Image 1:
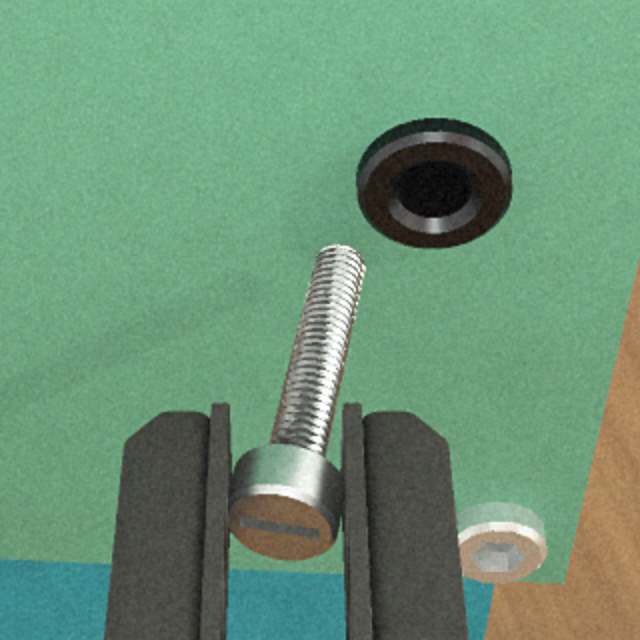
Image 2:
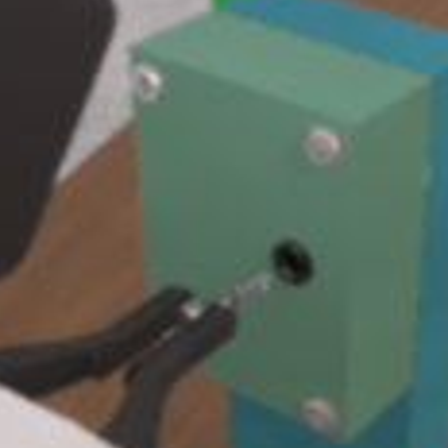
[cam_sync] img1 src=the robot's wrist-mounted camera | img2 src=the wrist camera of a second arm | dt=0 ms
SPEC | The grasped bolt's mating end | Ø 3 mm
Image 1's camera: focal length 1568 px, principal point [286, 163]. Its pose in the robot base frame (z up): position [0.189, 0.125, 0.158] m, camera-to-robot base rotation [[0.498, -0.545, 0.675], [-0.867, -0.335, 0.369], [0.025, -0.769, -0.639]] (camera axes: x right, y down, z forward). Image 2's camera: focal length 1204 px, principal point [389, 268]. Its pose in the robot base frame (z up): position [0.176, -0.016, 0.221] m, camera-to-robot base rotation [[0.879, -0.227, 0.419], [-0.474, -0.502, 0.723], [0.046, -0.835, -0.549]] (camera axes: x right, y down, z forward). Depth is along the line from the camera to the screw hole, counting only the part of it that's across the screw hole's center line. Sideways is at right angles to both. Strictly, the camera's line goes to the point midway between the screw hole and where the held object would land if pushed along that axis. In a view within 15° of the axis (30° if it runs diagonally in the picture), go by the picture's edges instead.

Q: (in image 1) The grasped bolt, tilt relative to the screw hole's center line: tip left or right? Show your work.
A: Tip at [340, 261]
10 mm back along its center line: [311, 390]
If it were straight, that would be at [339, 392]
The difference has a component of 28.2 px left
At about 18.99 px/mm, that's 28.2 / 18.99 = 1.5 mm
Its tail end leans asin(1.5 / 10) = 9° that way, so its tip points right
Final answer: Right

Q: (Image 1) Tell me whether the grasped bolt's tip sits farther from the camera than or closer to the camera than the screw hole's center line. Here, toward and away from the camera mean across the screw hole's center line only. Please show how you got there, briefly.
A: Image 1: tip at [340, 261], screw hole at [434, 197]
Image 2: tip at [266, 279], screw hole at [289, 265]
Let g be the gap along the axis, d the offset away from image 1's camera, and s the offset to the right in image 1
s ≈ -5.4 mm
In image 1 it looks 3.4 mm out along the axis: 0.66 g + 0.75 d + 0.04 s = 3.4
In image 2 it looks -0.3 mm across the axis (down is positive): 0.74 d + 0.67 s = -0.3
Solving: g = 0.4 mm, d = 4.5 mm
Final answer: Farther

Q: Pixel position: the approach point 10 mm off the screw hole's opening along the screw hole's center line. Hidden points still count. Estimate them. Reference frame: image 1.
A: [442, 326]

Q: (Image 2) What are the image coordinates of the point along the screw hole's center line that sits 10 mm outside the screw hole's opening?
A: [253, 290]

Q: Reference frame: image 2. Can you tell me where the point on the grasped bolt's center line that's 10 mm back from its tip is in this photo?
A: [225, 301]

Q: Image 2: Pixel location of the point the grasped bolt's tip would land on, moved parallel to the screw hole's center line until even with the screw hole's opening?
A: [267, 278]

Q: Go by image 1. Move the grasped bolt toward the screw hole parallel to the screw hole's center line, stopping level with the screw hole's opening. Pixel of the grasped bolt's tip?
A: [340, 257]
